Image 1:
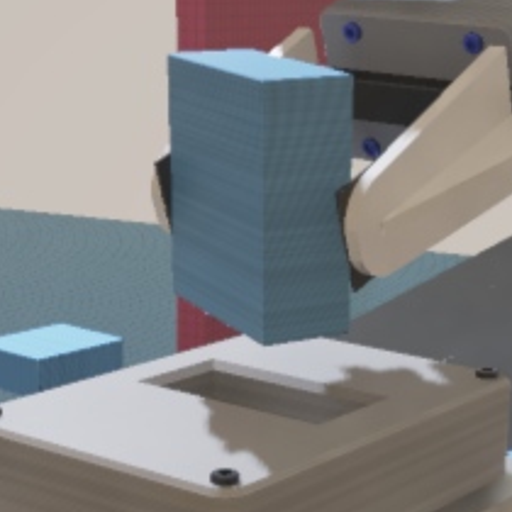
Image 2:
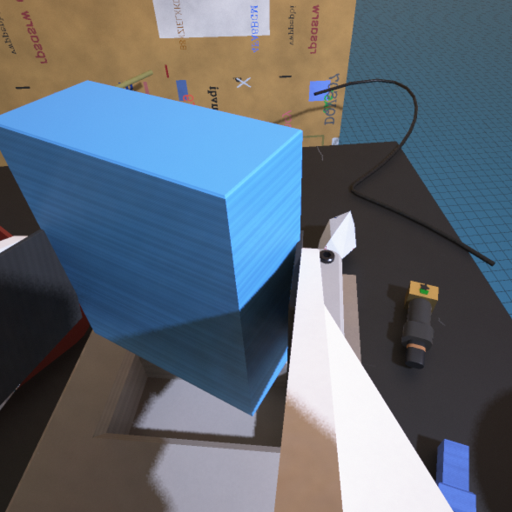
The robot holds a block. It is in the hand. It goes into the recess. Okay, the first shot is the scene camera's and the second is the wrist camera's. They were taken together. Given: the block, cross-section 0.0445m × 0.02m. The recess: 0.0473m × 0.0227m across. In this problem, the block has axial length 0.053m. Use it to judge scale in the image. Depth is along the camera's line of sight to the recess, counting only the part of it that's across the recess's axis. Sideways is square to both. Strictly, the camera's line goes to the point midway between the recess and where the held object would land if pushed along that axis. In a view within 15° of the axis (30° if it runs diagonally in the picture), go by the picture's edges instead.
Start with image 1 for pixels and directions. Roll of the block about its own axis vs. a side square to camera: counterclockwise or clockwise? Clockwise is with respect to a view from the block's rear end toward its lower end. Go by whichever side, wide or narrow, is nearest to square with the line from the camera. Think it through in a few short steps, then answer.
Across its lower end, its midline runs from (215, 319) to (297, 306)
Square to the camera, that would run from (211, 312) to (303, 312)
So it's rolled about 27° counterclockwise
Final answer: Counterclockwise

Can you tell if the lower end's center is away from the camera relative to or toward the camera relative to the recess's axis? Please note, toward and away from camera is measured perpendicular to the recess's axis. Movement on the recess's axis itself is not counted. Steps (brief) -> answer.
Image 1: lower end at (257, 312), recess at (261, 389)
Image 2: lower end at (194, 338), recess at (209, 393)
Let g be the gap along the axis, d the offset away from image 1's camera, and s the offset to the right in image 1
s ≈ -1.1 mm
In image 1 it looks 16.6 mm out along the axis: 0.96 g + 0.28 d = 16.6
In image 2 it looks 12.9 mm out along the axis: 0.45 g - 0.86 d - 0.22 s = 12.9
Solving: g = 18.7 mm, d = -4.9 mm
Final answer: Toward

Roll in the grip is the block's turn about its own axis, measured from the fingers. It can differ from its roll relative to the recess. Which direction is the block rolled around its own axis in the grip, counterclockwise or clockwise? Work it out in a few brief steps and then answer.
Across its lower end, its midline runs from (215, 319) to (297, 306)
Square in the fingers, that would run from (227, 323) to (285, 302)
So it's rolled about 24° clockwise
Final answer: Clockwise

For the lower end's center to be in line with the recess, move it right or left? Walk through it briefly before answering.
Lower end at (257, 312), recess at (261, 389)
Gap along the axis ≈ 18.6 mm
Pushed straight in, it lands at (256, 395)
Its miss has a component of 4.9 px left
Scale that way ≈ 4.52 px/mm
Offset = 4.9 / 4.52 = 1.1 mm
Final answer: Right

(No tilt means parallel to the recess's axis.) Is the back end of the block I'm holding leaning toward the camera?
Yes.

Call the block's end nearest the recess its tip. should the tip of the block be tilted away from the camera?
no

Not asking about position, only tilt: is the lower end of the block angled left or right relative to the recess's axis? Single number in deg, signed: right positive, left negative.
1

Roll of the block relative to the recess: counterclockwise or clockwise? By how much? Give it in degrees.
Clockwise, 24°
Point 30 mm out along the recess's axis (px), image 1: (263, 257)
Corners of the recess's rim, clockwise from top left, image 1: (148, 381), (213, 361), (377, 397), (316, 421)
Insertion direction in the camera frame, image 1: [-0.03, 0.97, 0.26]
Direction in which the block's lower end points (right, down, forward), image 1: [-0.02, 0.95, 0.32]
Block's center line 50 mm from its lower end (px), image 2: (145, 145)
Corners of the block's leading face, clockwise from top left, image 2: (94, 333), (151, 280), (297, 344), (252, 417)
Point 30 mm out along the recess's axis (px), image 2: (192, 328)
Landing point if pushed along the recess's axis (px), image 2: (204, 376)

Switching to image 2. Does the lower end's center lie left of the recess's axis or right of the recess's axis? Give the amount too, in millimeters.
Left, 0.1 mm

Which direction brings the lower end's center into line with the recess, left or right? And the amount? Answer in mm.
Right, 0.1 mm

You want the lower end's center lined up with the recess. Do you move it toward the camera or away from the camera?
Toward

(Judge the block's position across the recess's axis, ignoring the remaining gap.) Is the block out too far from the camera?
Yes
